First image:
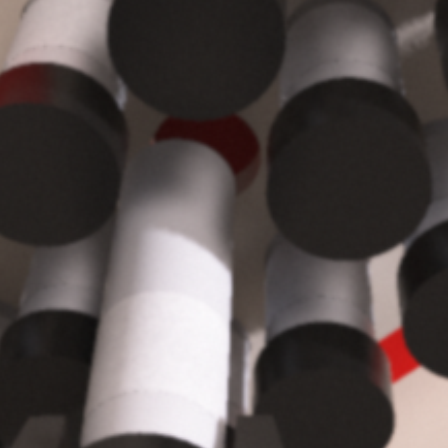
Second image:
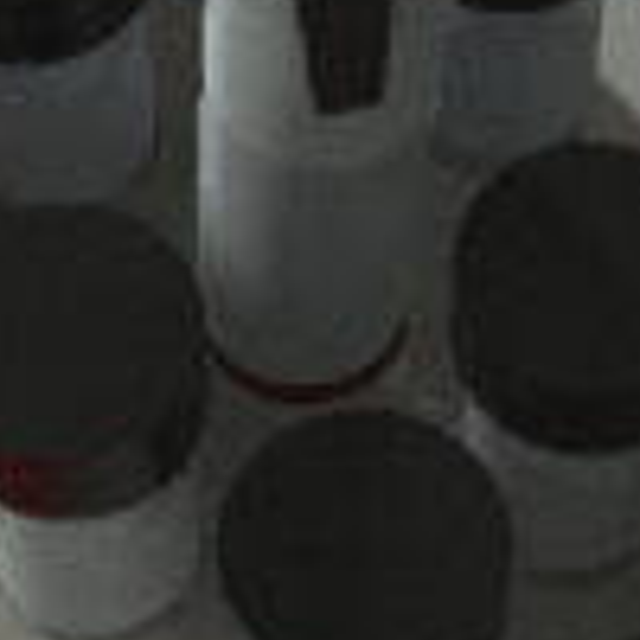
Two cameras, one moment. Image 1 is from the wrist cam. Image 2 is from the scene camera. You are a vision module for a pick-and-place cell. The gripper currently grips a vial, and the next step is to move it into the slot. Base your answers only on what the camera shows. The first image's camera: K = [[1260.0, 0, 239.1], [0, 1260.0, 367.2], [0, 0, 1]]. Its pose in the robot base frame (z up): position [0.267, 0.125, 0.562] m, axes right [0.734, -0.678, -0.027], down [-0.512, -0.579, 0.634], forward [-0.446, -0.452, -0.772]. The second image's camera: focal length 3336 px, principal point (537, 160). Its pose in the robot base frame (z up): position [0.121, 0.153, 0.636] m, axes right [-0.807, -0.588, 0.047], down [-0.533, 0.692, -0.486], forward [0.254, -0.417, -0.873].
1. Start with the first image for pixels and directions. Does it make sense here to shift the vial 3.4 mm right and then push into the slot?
No. Tilt the vial's tail end 4° closer to the camera, pivoting on its tip. Then make that move, and guide it straight in.
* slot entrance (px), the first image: (205, 155)
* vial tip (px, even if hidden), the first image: (179, 183)
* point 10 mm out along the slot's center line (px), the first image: (202, 191)
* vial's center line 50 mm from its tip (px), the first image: (153, 439)
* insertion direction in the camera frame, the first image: [0.03, -0.63, 0.77]
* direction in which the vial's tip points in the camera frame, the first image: [0.02, -0.68, 0.73]
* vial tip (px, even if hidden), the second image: (300, 296)
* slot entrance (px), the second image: (305, 311)
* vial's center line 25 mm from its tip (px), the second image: (317, 131)
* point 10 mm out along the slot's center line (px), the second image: (303, 253)
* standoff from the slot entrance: 9.4 mm
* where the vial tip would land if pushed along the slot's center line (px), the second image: (301, 349)
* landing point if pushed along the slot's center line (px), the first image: (183, 150)
